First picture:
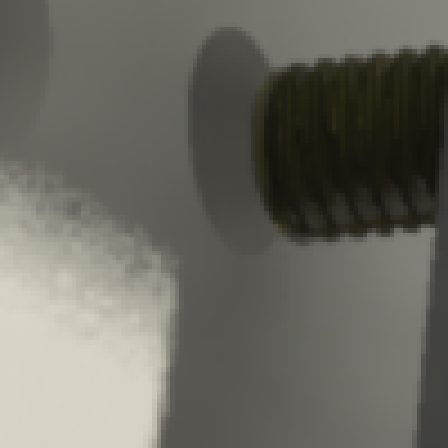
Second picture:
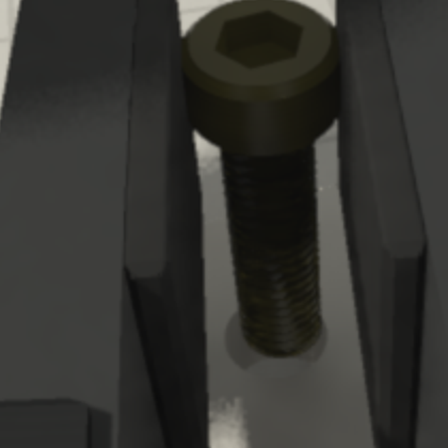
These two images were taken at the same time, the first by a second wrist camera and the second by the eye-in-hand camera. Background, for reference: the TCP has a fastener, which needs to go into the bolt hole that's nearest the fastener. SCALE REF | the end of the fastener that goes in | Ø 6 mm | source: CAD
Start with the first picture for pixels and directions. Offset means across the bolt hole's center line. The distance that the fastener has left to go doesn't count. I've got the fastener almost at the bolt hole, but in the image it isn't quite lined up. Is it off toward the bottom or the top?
bottom

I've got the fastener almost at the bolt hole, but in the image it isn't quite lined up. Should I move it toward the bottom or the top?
top

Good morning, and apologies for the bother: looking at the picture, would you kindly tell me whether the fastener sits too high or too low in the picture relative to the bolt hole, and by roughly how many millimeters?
Too low, by 0.6 mm
